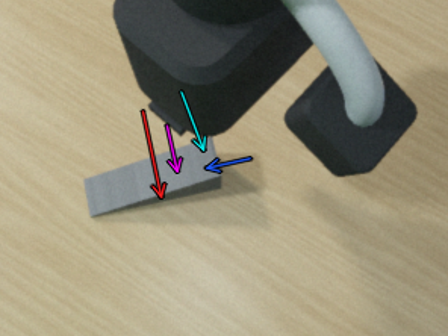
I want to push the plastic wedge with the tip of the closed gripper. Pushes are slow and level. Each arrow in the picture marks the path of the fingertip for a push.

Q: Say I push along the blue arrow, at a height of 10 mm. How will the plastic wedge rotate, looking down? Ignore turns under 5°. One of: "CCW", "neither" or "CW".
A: neither
